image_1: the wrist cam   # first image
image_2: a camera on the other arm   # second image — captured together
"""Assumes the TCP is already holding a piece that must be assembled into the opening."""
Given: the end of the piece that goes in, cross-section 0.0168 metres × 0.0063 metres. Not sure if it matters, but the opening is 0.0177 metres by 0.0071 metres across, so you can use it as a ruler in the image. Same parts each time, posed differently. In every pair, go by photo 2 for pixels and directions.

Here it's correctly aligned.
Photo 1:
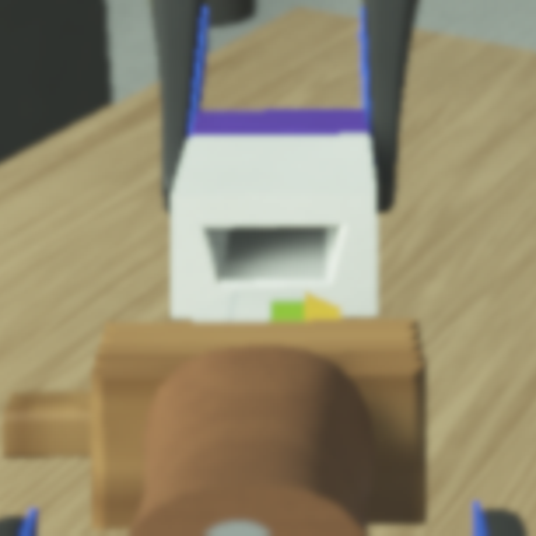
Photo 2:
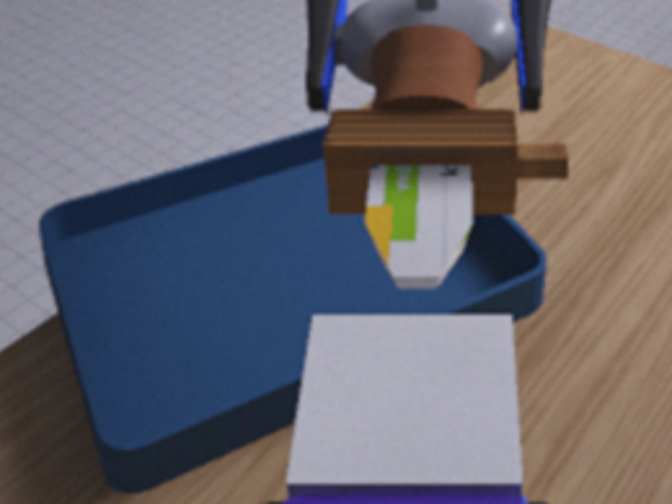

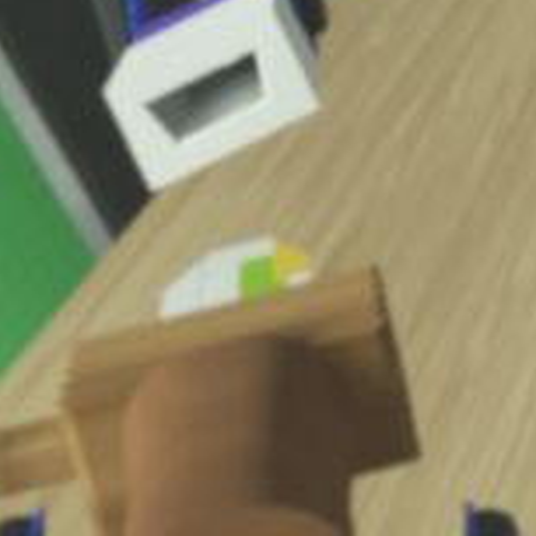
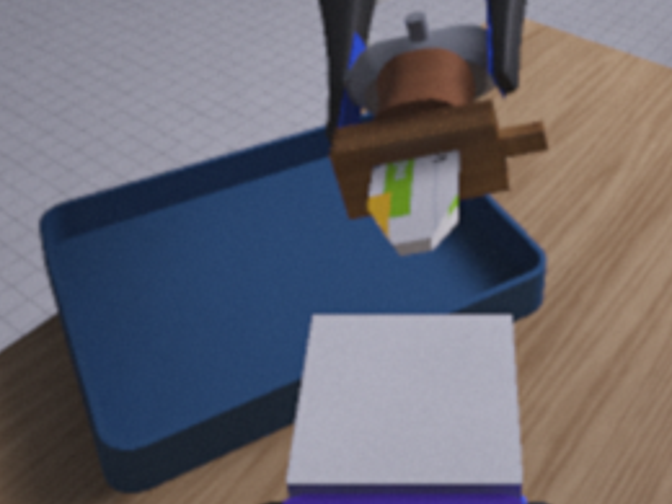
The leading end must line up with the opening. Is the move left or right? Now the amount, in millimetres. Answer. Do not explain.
right, 0.7 mm

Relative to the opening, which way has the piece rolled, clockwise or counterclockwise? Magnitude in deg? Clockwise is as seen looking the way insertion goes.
clockwise, 13°
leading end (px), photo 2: (414, 247)
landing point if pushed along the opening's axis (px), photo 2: (406, 407)

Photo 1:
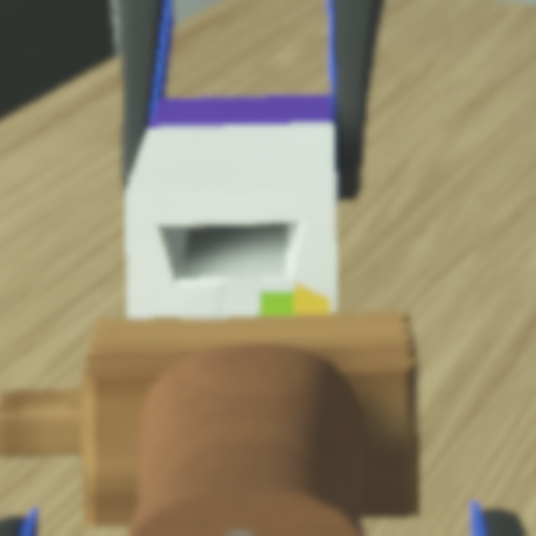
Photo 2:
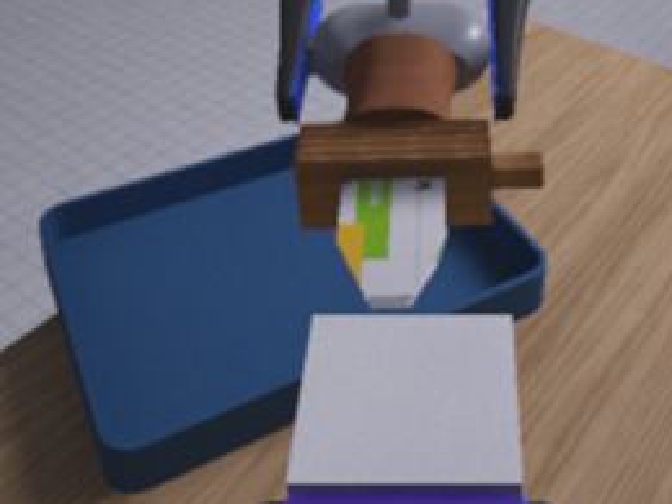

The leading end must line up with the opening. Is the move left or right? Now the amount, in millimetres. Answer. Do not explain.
right, 3.9 mm

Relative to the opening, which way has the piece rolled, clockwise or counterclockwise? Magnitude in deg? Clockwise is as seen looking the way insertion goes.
clockwise, 1°
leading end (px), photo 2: (389, 301)
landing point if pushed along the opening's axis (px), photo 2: (385, 355)

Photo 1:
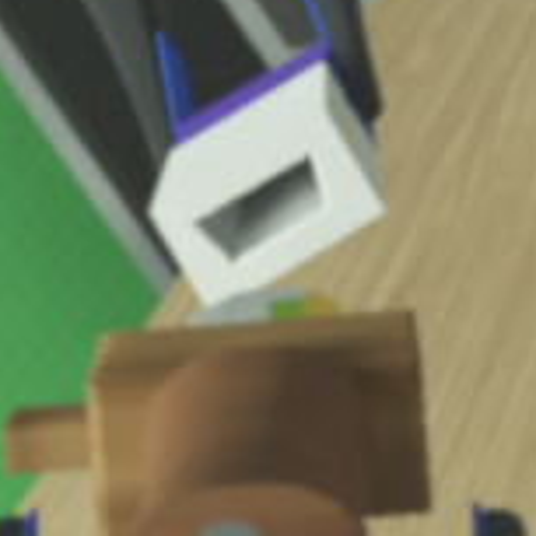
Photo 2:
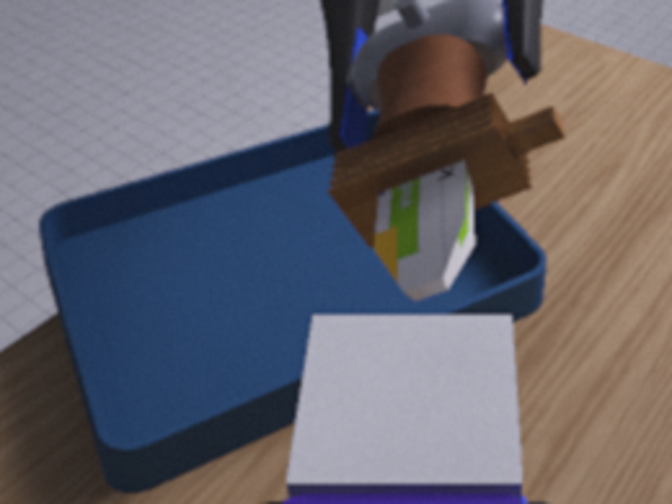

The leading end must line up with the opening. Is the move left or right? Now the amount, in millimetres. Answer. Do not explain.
left, 1.6 mm

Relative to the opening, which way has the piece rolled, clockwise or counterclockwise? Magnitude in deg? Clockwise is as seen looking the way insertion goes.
clockwise, 26°
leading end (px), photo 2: (427, 290)
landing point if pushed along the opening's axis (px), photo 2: (424, 375)

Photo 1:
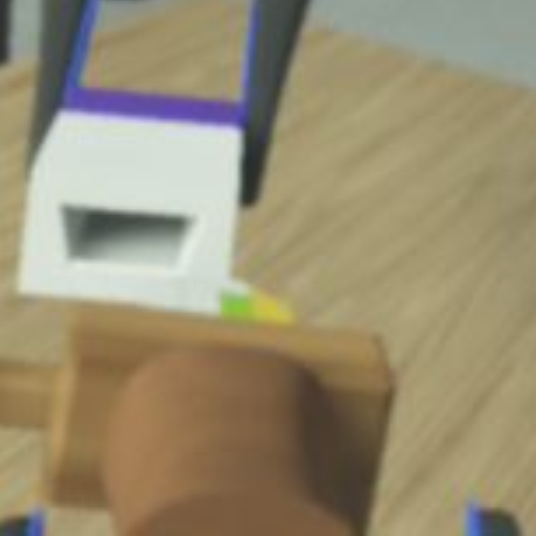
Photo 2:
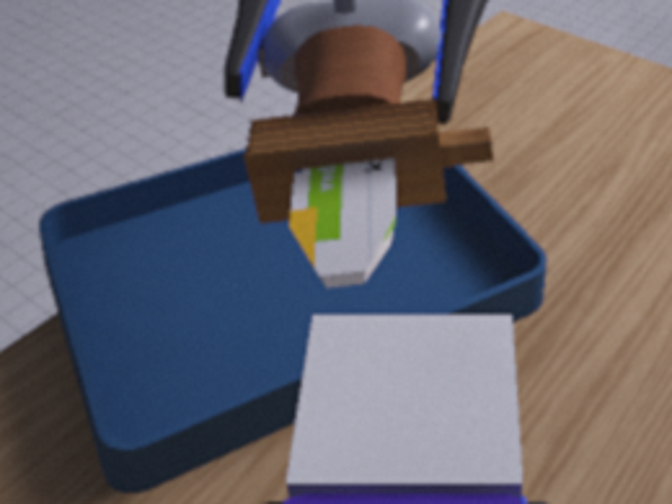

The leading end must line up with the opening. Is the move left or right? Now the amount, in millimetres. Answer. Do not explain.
right, 10.9 mm

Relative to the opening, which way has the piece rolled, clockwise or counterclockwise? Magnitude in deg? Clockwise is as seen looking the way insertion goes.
clockwise, 4°
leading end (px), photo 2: (344, 279)
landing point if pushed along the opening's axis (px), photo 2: (334, 351)
